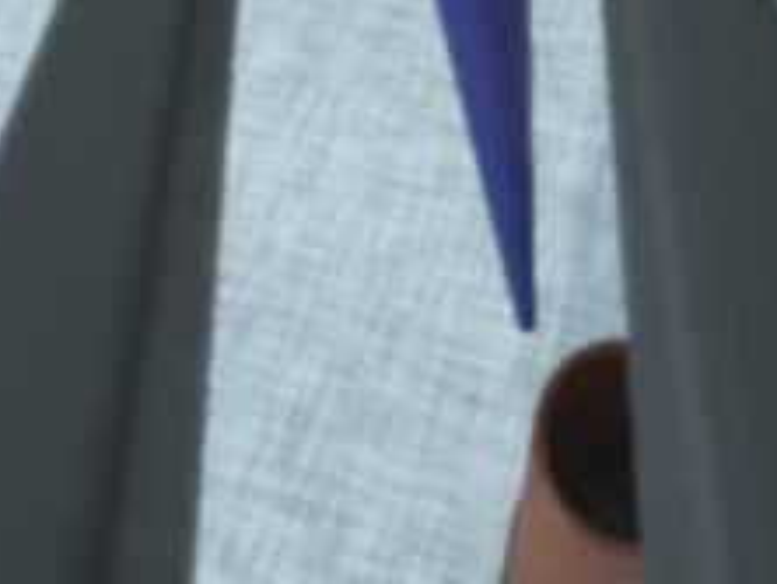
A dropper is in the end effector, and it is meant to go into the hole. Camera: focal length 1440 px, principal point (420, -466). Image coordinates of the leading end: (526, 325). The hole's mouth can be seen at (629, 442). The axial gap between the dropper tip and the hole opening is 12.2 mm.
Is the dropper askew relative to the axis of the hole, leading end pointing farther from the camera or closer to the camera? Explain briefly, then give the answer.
Leading end at (526, 325)
30 mm back along its center line: (497, 107)
If it were straight, that would be at (543, 206)
The difference has a component of 89.2 px farther from the camera
At about 10.49 px/mm, that's 89.2 / 10.49 = 8.5 mm
Its tail end leans asin(8.5 / 30) = 16° that way, so its leading end points closer to the camera
Answer: closer
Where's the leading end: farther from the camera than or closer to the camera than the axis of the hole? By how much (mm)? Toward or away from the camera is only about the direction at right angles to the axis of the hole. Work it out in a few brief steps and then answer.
Leading end at (526, 325), hole at (629, 442)
Gap along the axis ≈ 12.2 mm
Pushed straight in, it lands at (521, 365)
Its miss has a component of 36.1 px farther from the camera
Scale that way ≈ 10.06 px/mm
Offset = 36.1 / 10.06 = 3.6 mm
Answer: farther, 3.6 mm
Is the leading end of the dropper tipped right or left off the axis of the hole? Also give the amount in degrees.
right, 13°
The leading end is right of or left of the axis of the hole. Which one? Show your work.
Leading end at (526, 325), hole at (629, 442)
Gap along the axis ≈ 12.2 mm
Pushed straight in, it lands at (521, 365)
Its miss has a component of 123.3 px left
Scale that way ≈ 9.55 px/mm
Offset = 123.3 / 9.55 = 12.9 mm
Answer: left
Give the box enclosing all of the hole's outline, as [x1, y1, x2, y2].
[543, 349, 715, 543]
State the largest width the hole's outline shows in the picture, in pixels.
199 px
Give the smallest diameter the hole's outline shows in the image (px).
168 px
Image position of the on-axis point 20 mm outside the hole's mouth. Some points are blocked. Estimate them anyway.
(649, 379)
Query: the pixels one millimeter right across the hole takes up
9.8
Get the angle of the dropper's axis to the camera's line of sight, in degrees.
38°
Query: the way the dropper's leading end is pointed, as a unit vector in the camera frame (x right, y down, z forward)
[0.12, 0.91, 0.39]
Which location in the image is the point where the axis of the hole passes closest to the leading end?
(641, 405)
